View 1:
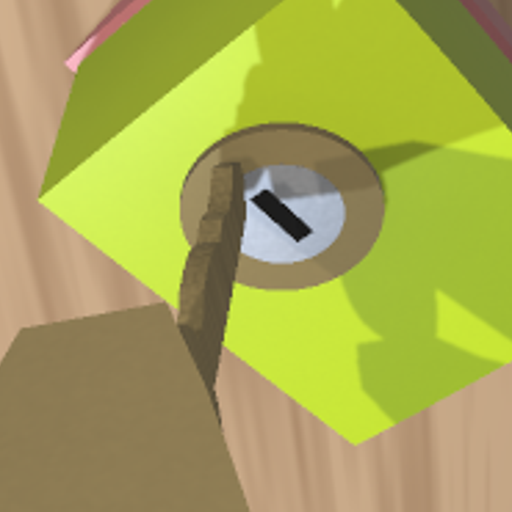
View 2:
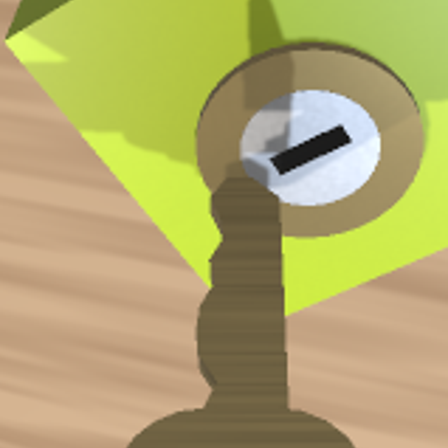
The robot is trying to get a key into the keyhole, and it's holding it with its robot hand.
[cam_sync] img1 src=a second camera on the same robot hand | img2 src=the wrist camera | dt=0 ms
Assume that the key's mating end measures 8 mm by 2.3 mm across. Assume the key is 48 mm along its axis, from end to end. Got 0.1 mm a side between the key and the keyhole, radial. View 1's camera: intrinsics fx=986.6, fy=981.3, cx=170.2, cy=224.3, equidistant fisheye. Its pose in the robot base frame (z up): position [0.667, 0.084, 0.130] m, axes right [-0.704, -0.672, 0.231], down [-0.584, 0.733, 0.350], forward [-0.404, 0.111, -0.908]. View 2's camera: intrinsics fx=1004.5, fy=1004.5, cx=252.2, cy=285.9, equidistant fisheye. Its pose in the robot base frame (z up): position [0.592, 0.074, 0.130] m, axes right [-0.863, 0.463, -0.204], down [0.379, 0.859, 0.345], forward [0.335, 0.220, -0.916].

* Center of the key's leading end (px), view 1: (232, 172)
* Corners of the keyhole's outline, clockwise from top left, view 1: (249, 199), (266, 187), (314, 231), (297, 242)
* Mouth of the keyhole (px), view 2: (310, 149)
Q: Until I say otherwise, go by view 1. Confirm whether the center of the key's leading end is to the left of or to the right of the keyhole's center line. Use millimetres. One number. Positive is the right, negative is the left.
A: -6
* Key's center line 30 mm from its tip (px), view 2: (240, 434)
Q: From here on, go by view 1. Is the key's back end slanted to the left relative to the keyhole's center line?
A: Yes
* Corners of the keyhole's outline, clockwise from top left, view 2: (268, 158), (341, 123), (352, 141), (280, 175)
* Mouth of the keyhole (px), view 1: (282, 215)
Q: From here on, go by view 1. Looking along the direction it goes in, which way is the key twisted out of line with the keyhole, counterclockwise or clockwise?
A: It's twisted 31° clockwise out of line.
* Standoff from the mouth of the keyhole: 0 mm
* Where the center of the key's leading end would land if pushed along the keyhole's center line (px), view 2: (239, 183)
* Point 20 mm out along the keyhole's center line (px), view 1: (284, 344)
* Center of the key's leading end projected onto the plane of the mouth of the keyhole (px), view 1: (232, 170)
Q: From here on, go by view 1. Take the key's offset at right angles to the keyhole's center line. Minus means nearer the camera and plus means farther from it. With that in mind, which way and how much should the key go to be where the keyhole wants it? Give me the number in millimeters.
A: +6 mm
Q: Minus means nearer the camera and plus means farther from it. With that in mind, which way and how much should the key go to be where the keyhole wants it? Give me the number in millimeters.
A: +6 mm
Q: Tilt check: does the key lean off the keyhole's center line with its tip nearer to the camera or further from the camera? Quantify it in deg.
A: Nearer, 1°
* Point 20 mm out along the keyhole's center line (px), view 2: (323, 285)
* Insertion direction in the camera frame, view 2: [-0.01, -0.67, 0.74]
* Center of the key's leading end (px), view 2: (239, 185)
